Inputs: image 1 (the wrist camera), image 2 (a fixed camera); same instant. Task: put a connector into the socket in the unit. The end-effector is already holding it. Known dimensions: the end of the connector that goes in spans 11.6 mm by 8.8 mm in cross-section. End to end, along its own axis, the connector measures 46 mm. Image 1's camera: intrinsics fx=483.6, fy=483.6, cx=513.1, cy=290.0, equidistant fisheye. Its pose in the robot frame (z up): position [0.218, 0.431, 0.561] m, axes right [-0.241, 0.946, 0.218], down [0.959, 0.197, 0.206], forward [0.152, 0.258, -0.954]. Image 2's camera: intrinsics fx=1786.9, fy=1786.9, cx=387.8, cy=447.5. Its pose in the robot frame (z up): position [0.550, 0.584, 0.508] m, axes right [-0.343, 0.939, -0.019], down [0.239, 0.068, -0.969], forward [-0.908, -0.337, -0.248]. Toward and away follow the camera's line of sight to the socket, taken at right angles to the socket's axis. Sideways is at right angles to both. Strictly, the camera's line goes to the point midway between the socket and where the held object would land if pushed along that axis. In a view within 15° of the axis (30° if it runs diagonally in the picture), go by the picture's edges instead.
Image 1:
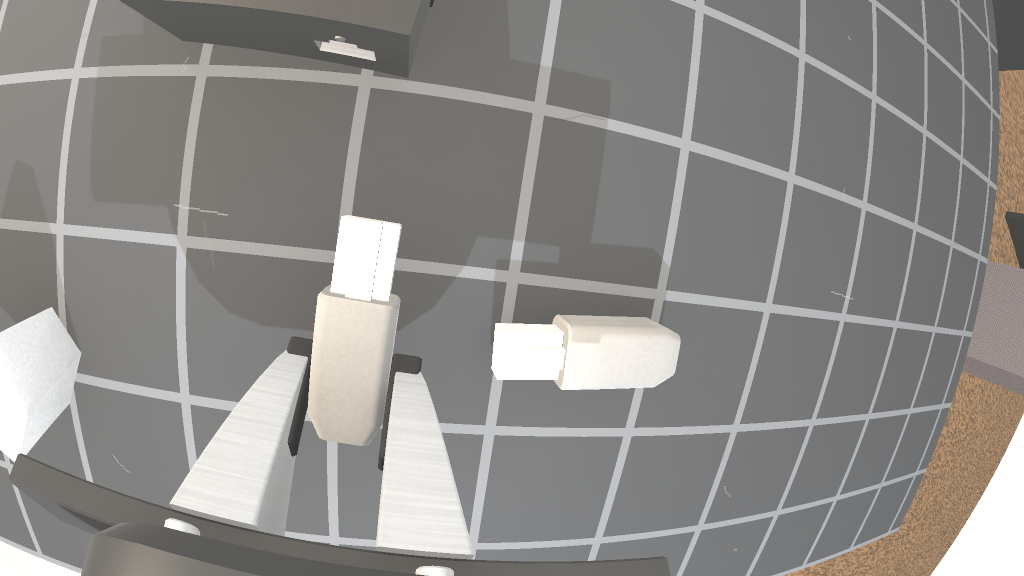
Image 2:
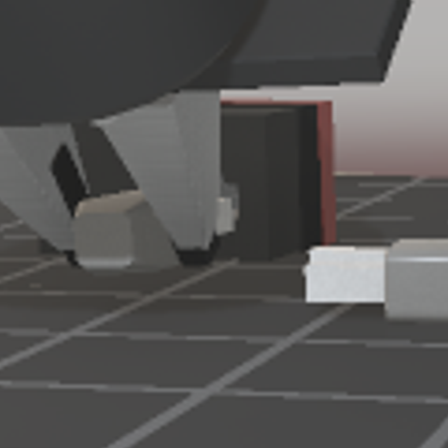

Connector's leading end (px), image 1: (372, 219)
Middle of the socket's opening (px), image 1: (345, 50)
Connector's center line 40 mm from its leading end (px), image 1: (347, 408)
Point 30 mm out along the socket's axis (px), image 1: (308, 195)
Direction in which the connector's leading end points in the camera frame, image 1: [0.19, -0.97, -0.14]
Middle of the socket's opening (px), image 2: (212, 200)
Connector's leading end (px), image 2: (206, 214)
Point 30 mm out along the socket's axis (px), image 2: (149, 217)
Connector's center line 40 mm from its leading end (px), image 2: (118, 236)
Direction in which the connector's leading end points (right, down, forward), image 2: [0.30, -0.22, 0.93]
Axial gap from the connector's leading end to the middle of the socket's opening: 32.0 mm
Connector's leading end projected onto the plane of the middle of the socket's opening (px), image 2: (270, 196)
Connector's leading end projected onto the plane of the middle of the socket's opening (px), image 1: (412, 63)
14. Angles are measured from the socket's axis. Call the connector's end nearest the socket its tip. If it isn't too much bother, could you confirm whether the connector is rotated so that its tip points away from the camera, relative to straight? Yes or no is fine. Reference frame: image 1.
Yes
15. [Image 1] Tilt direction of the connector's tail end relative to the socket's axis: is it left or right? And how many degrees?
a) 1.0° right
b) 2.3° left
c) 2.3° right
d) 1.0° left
c
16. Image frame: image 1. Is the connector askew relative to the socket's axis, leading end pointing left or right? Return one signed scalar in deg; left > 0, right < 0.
2.3
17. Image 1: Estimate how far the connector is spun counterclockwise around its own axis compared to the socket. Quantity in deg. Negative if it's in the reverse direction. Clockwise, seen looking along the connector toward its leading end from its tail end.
2.3
